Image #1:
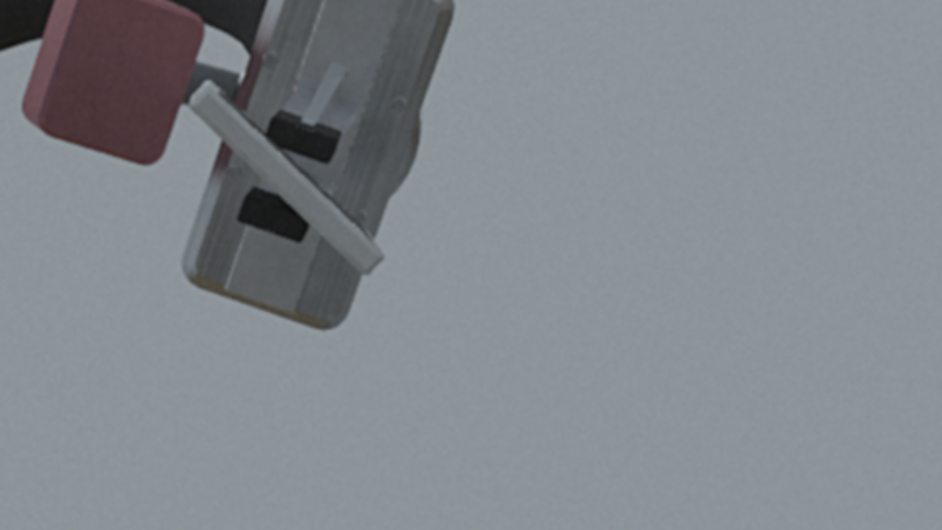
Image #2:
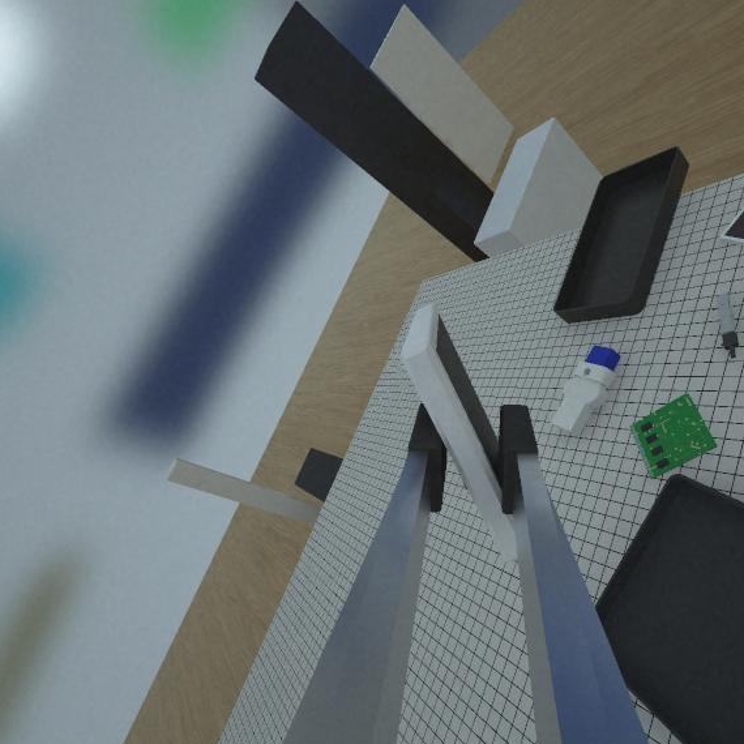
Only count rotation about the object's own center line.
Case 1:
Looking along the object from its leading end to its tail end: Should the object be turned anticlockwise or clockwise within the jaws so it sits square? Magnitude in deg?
24.9° anticlockwise

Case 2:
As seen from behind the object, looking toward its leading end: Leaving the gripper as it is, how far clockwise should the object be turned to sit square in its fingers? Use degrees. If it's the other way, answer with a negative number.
+24.9

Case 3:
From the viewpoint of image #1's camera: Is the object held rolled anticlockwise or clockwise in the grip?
clockwise
